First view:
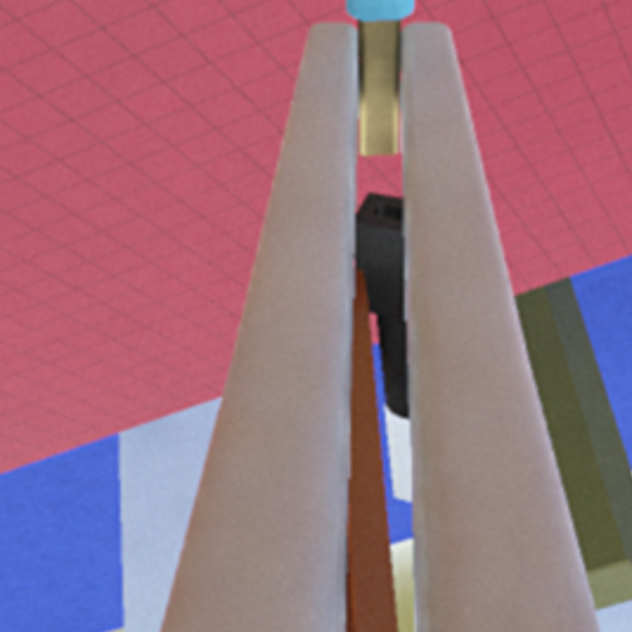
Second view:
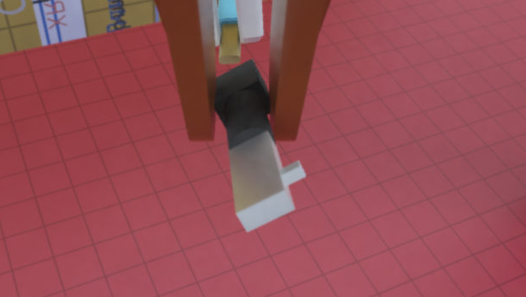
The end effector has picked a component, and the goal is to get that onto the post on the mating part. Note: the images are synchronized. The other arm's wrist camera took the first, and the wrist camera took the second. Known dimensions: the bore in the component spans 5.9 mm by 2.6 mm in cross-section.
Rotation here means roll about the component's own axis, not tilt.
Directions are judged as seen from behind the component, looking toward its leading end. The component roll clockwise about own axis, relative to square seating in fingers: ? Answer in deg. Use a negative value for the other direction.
-27

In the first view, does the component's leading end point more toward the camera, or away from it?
toward

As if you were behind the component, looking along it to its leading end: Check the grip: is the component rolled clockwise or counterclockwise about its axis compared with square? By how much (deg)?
27° counterclockwise

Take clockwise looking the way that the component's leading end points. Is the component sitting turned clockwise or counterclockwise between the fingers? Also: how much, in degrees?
27° counterclockwise
